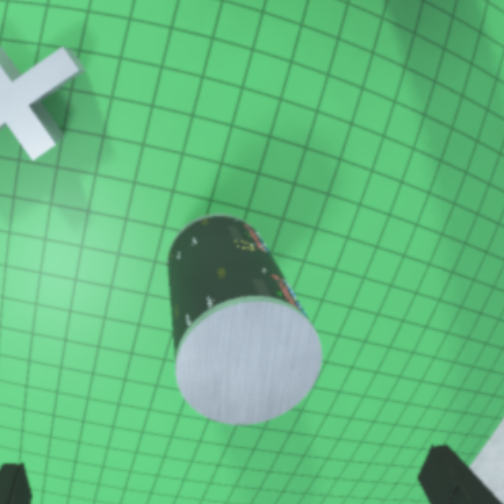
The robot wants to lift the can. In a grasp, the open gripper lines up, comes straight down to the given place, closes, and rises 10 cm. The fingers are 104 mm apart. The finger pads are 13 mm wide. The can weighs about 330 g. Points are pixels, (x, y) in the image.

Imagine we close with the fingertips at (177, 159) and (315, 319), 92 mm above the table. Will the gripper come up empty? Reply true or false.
true
